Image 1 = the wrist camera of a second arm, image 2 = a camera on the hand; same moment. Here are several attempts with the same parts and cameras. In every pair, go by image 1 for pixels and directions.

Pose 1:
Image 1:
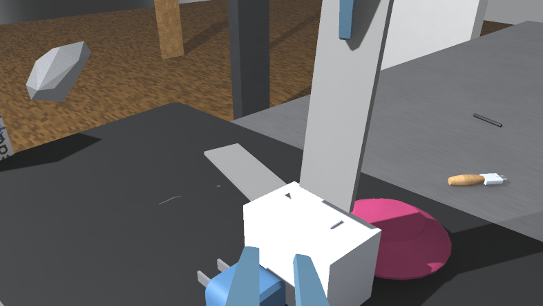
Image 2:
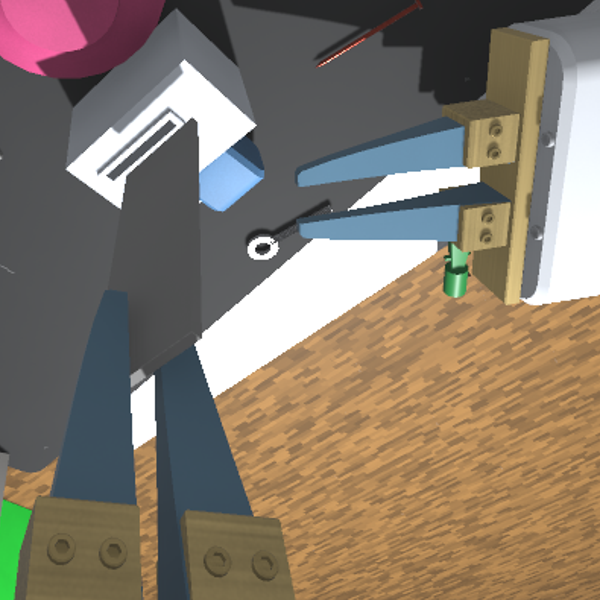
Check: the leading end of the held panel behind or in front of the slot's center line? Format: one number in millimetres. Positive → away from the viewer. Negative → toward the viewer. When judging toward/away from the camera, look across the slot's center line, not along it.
-6
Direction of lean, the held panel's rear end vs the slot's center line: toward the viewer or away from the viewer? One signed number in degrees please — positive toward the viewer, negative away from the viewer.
-5
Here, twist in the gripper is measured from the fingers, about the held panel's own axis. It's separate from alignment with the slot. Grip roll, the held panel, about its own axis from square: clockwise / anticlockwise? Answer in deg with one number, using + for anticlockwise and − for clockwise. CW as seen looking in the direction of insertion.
-29
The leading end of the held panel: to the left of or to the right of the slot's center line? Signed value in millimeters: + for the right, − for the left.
7
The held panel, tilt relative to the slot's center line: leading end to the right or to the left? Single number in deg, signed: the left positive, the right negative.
4
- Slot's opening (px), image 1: [308, 206]
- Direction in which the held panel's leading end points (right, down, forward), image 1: [-0.10, 0.89, 0.44]

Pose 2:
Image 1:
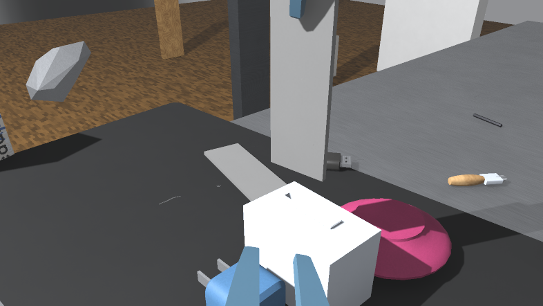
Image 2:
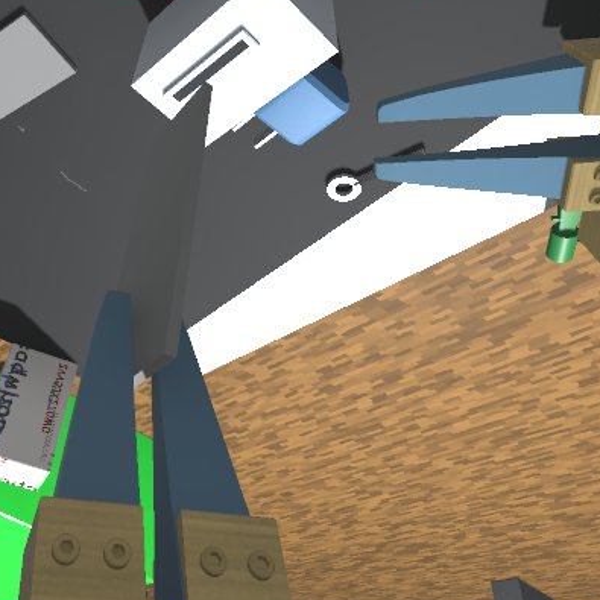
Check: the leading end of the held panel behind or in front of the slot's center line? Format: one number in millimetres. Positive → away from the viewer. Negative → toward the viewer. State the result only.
8
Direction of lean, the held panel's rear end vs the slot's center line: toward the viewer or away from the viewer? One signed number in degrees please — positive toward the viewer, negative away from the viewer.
0
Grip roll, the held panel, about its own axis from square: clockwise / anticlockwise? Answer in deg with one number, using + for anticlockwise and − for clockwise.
-17
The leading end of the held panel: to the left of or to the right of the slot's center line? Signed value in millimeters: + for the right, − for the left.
-7
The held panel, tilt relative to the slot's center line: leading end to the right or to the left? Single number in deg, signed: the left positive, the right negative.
0
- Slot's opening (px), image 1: [308, 206]
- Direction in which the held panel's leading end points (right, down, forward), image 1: [-0.01, 0.86, 0.52]
